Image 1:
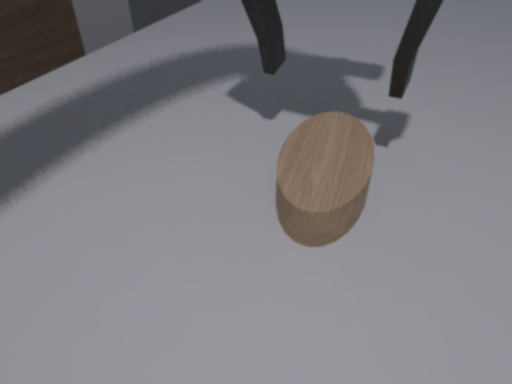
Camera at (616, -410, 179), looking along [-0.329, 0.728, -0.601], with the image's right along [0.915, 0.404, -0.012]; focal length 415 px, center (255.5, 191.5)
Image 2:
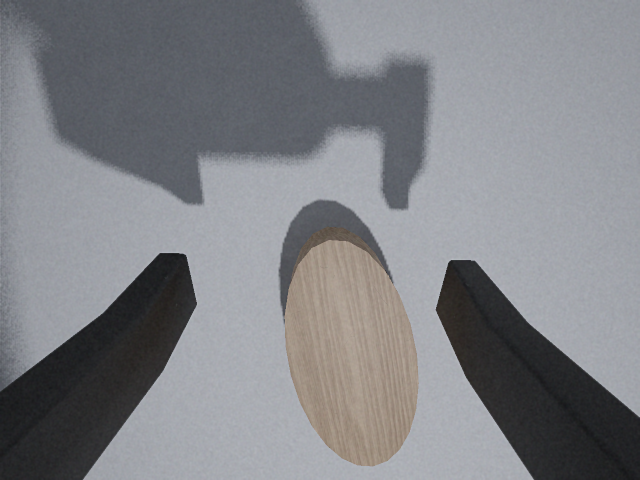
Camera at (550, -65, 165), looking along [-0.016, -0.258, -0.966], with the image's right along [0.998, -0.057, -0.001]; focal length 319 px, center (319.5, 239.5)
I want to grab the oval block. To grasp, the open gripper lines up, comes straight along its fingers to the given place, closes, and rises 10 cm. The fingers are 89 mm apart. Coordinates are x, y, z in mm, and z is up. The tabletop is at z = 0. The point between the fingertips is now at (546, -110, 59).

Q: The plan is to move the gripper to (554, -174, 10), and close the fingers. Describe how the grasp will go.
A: It's held firmly, and lifts cleanly.
